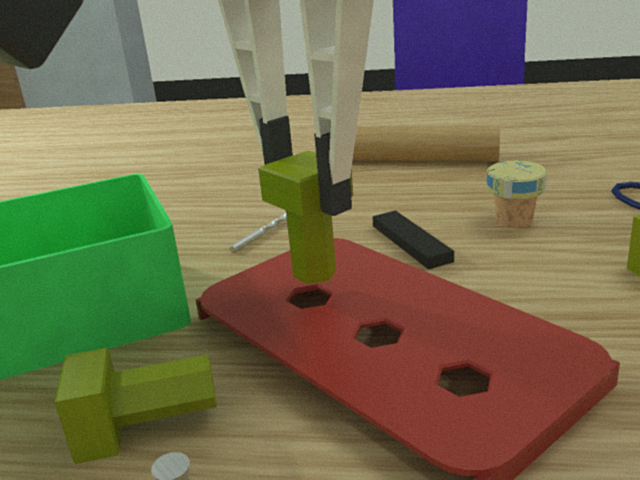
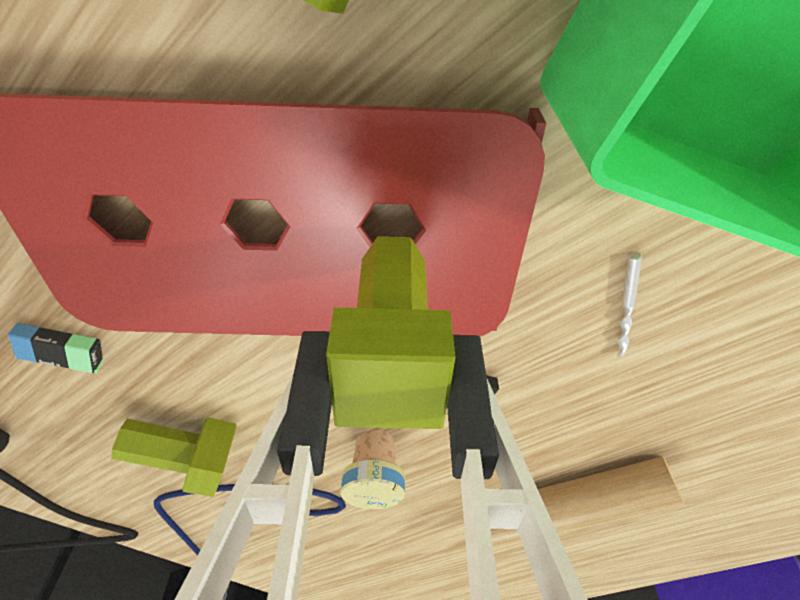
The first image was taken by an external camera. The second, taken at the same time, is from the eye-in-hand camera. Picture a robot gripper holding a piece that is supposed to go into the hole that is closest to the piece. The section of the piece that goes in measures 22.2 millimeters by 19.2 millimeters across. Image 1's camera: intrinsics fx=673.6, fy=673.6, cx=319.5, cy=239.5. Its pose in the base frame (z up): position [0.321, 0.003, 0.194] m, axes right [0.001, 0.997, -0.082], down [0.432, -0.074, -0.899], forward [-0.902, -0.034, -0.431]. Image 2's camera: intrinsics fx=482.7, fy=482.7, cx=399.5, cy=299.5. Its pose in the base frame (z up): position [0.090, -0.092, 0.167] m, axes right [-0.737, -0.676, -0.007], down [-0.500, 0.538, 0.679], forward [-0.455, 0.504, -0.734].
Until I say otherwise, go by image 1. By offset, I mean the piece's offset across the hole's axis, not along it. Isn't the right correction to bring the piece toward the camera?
Yes
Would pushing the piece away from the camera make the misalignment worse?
Yes
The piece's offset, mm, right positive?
3.7 mm
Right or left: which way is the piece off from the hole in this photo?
It's off to the right.
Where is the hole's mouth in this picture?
[309, 296]
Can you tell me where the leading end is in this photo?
[314, 273]
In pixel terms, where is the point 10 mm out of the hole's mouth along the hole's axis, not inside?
[307, 278]
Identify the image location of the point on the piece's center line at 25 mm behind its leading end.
[310, 228]
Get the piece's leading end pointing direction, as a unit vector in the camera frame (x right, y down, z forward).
[0.08, 0.90, 0.43]
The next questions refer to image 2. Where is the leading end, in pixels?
[393, 259]
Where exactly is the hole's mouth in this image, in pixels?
[391, 229]
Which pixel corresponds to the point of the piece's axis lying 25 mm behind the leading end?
[392, 308]
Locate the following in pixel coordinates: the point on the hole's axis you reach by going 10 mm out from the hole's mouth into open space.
[390, 246]
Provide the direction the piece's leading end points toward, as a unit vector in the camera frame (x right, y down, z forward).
[0.01, -0.68, 0.73]
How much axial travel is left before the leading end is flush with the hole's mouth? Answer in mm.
10.3 mm
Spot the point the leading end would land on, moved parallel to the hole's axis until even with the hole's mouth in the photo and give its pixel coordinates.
[394, 242]
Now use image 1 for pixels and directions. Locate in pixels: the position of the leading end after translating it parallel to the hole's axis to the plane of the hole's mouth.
[316, 291]
